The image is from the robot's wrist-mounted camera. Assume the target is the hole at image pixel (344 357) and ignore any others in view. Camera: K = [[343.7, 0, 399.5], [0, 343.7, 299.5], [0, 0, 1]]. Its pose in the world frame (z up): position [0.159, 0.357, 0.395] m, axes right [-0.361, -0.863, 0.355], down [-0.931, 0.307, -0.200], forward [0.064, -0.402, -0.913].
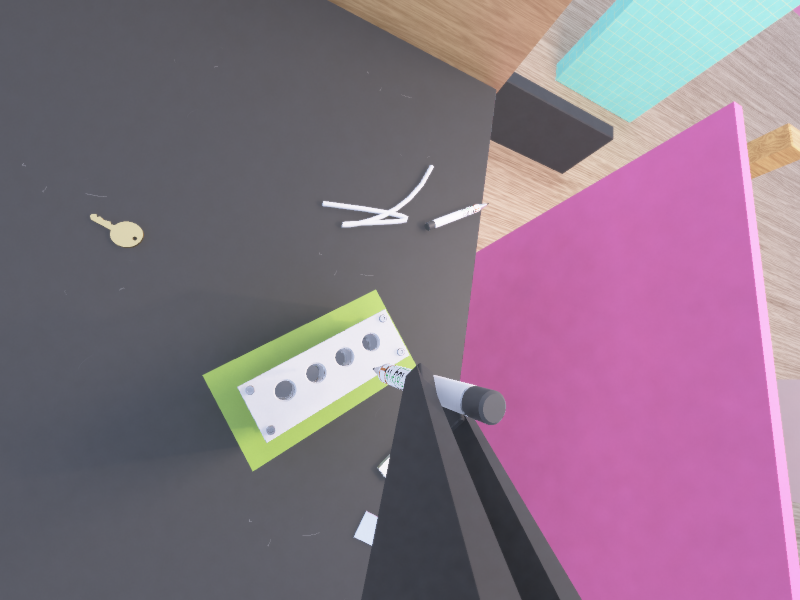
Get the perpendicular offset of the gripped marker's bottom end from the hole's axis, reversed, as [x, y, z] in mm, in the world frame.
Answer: [13.0, 9.4, 0.0]
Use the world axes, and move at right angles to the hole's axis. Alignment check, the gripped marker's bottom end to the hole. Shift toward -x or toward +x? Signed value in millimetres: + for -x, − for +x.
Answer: -13
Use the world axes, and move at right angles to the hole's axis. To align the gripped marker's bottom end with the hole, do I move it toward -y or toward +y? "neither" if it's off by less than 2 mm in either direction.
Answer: +y
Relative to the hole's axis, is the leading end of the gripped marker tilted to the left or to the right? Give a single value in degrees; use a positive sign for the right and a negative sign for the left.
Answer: -3.8
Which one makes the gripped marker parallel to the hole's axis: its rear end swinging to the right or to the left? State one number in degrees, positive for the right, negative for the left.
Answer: -3.8
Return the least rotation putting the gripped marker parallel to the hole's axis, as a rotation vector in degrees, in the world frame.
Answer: [-1, 8, 0]
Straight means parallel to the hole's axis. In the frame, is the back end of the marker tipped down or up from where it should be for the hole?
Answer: down
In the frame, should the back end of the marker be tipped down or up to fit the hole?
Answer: up
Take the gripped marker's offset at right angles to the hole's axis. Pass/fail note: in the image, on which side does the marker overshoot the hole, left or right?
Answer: Right
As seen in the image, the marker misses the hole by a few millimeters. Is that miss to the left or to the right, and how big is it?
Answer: To the right, 14 mm
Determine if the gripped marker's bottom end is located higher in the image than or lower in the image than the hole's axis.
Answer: Lower
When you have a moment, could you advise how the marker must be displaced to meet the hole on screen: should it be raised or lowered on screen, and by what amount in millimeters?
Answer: Raised, 8 mm
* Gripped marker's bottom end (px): (373, 368)
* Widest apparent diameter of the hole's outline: 18 px
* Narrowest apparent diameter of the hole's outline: 17 px
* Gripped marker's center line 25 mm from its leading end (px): (388, 373)
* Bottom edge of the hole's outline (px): (343, 366)
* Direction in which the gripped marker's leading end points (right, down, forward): [-0.41, 0.07, 0.91]
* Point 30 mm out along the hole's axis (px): (354, 354)
